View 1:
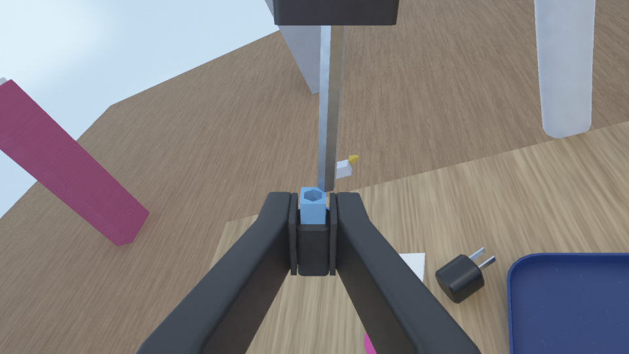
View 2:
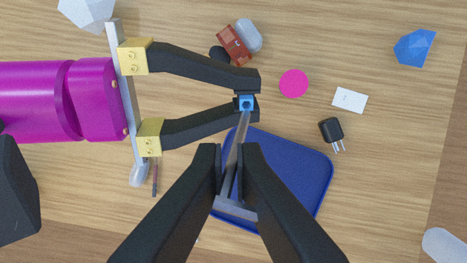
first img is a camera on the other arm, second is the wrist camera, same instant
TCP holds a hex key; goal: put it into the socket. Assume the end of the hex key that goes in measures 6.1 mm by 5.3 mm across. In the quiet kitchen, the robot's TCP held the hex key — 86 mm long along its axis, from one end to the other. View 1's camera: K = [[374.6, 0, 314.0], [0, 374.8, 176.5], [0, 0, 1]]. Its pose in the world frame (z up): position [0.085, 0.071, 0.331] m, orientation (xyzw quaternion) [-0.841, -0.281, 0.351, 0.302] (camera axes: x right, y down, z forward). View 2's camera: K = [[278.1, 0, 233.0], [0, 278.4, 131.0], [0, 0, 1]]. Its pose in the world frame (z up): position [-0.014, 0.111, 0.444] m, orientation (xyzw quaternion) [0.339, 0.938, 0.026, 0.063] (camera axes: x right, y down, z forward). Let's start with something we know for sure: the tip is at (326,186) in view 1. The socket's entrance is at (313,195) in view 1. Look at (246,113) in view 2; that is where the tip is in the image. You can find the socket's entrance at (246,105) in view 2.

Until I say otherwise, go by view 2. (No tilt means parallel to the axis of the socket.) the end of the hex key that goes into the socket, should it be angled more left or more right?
left

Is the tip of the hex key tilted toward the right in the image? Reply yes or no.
yes

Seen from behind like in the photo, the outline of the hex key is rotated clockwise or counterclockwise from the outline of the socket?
clockwise

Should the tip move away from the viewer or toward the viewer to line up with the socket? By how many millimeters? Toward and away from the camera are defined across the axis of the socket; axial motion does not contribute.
Toward, 4.3 mm
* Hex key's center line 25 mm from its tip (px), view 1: (329,121)
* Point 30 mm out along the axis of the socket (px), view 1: (312,109)
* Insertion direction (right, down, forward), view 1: [0.00, 0.84, 0.55]
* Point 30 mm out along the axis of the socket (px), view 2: (248,126)
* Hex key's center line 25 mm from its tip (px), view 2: (241,132)
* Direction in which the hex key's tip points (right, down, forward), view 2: [0.17, -0.51, 0.85]
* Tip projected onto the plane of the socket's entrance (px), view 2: (246,110)
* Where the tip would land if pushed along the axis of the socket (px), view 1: (326,195)
